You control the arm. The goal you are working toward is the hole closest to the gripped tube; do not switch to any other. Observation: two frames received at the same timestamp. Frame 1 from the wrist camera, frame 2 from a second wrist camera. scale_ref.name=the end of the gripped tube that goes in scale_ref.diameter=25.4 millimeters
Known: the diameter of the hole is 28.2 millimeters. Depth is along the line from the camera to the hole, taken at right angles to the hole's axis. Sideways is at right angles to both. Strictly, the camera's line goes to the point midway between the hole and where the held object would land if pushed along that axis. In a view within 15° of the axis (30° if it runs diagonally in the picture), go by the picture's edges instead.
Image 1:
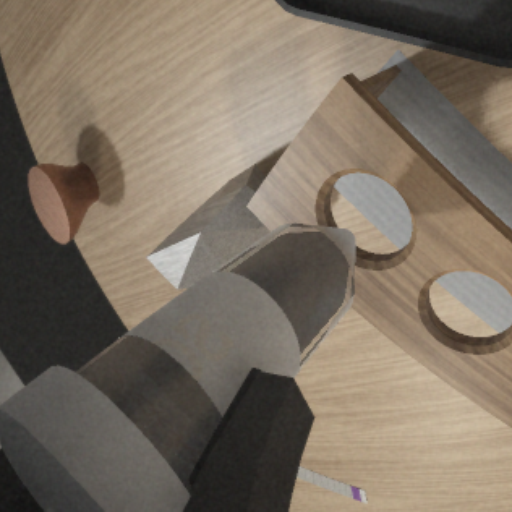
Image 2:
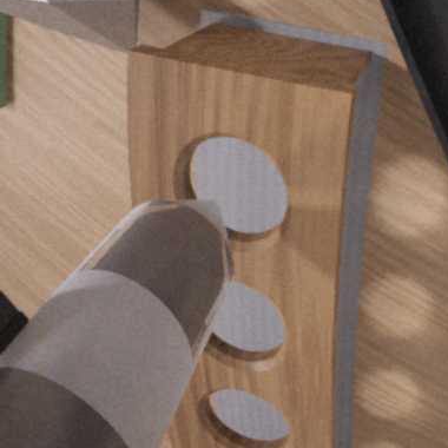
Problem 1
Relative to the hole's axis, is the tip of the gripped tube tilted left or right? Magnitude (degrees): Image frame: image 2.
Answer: Left, 1°
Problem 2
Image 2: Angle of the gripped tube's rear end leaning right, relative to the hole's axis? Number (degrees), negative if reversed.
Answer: 1
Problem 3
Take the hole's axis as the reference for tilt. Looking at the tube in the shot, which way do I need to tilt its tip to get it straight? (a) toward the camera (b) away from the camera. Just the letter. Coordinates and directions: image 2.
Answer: a
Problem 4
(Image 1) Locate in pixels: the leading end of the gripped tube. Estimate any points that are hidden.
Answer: [345, 239]
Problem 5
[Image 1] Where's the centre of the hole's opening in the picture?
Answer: [364, 221]
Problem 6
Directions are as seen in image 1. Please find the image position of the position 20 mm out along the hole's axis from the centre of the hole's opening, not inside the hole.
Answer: [335, 255]
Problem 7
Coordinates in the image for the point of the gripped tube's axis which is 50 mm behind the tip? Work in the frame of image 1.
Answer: [243, 333]
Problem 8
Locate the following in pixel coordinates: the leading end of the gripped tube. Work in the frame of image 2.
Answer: [209, 212]
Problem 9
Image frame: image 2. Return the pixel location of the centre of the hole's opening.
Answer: [230, 195]
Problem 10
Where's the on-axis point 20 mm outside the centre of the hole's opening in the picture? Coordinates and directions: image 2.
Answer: [198, 236]
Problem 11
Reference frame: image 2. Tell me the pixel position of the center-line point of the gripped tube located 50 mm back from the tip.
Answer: [119, 341]
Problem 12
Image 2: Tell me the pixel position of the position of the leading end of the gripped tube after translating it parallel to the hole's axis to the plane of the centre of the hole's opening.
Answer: [226, 191]
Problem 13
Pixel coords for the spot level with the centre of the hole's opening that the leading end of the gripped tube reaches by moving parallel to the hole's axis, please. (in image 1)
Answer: [360, 222]
